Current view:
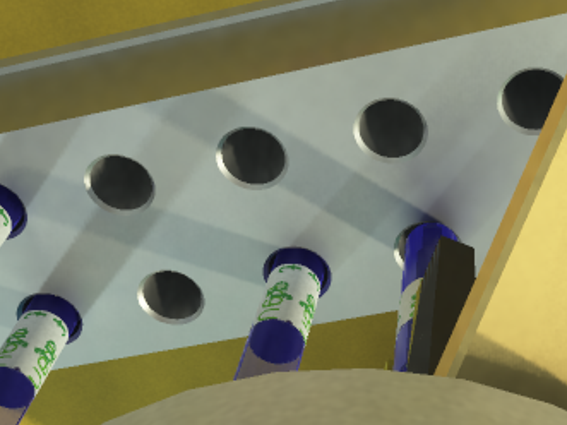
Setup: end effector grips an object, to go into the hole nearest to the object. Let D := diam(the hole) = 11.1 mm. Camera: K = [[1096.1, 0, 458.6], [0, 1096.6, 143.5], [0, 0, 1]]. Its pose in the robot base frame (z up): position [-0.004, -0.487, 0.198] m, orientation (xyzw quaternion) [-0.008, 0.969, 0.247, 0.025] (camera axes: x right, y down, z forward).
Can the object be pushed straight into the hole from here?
Not yet. Tilt the object's tail end 18 degrees away from the camera, pivoting on its tip. Shift the object 2.0 mm away from the camera. Then guide it straight in.
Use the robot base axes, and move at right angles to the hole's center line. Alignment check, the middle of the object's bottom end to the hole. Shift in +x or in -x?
+x
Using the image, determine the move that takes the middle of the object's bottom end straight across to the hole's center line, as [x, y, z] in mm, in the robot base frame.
[0.7, 1.9, 0.0]
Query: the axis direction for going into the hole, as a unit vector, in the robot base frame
[0.00, 0.00, -1.00]
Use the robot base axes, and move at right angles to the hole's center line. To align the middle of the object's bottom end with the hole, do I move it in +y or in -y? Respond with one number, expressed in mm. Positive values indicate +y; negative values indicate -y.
1.9
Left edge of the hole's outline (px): (397, 247)
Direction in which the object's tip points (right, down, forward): [-0.02, -0.19, 0.98]
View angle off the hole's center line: 35 degrees
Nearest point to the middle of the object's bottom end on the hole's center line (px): (427, 255)
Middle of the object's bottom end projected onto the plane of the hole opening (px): (432, 242)
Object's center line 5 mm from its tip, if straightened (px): (429, 263)
